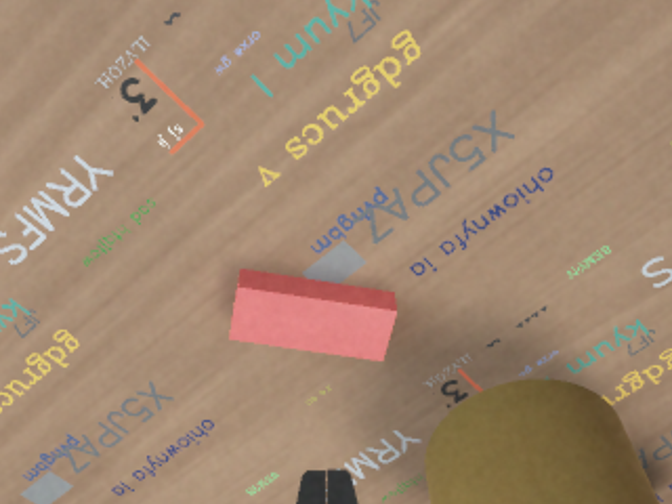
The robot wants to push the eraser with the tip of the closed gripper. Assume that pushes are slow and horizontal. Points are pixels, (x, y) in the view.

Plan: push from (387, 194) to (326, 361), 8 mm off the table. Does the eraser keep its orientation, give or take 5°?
No.
